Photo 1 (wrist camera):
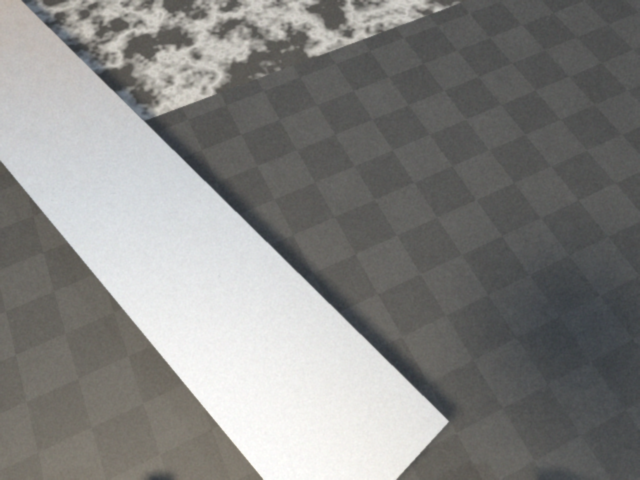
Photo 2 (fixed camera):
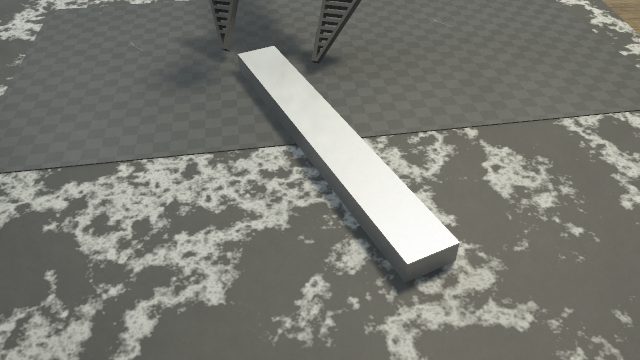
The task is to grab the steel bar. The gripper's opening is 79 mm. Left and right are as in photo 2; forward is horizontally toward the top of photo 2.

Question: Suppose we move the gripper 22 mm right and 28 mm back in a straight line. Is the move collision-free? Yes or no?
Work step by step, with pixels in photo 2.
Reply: Path of the gripper's tip: (269, 55) to (293, 71)
Height above the table: 10 mm to 10 mm
After 21 mm, a finger hits the steel bar at (238, 57).
Answer: No
